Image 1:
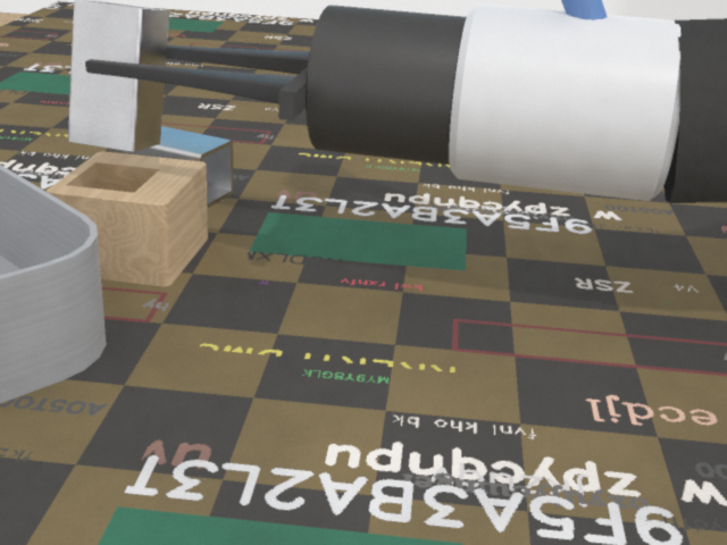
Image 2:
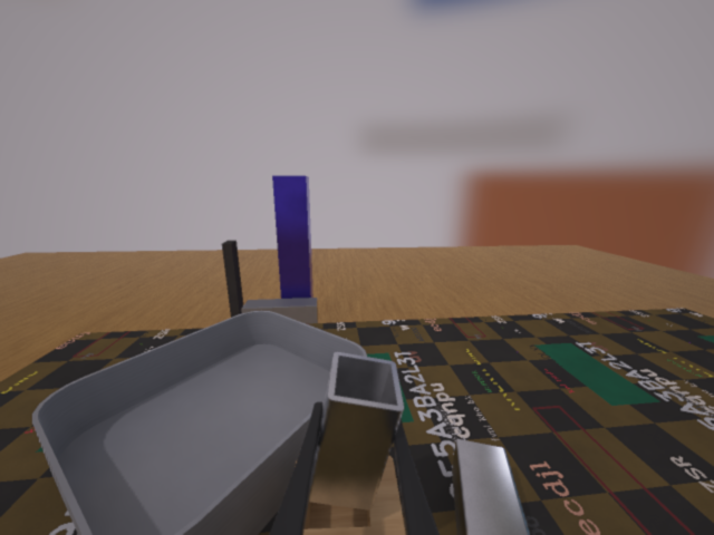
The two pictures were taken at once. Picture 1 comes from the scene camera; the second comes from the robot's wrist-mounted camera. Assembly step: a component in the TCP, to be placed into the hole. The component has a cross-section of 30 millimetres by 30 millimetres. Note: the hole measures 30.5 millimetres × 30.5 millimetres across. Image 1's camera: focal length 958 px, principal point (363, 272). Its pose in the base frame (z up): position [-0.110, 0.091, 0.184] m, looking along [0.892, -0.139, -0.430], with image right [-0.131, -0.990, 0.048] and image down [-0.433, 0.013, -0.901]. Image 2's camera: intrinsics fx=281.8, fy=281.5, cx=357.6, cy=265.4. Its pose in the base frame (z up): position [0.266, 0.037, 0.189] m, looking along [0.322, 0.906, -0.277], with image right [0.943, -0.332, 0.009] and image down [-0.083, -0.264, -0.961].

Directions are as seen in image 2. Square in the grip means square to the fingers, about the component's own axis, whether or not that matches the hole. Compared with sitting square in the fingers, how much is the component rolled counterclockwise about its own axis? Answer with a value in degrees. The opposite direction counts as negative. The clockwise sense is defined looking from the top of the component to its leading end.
0
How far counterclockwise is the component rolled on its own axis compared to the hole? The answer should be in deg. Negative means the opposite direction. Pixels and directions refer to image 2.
-2
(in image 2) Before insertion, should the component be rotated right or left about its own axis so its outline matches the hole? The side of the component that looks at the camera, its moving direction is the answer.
Right
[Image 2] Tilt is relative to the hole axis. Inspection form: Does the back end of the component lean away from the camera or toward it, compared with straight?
The back end leans 3° toward the camera.
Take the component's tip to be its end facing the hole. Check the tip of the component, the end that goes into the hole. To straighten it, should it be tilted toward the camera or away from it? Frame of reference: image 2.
Toward the camera
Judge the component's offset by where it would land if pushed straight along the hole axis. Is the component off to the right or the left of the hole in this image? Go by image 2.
The right
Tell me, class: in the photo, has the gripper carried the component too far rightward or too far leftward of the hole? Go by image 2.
It has carried it too far rightward.
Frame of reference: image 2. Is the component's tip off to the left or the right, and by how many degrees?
The left, 11°
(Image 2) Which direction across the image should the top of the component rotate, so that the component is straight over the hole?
Left
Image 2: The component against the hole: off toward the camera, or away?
toward the camera
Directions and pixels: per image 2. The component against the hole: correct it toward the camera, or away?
away
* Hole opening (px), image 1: (114, 177)
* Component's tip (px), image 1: (115, 142)
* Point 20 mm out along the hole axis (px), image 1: (111, 132)
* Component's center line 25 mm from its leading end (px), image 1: (118, 83)
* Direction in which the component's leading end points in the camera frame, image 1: [-0.12, 0.96, 0.26]
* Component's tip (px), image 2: (341, 471)
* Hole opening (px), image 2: (338, 492)
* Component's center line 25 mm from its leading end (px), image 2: (351, 434)
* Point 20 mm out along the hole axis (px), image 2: (338, 462)
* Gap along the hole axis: 15.2 mm
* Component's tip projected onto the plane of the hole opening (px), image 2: (341, 494)
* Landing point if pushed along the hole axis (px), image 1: (117, 175)
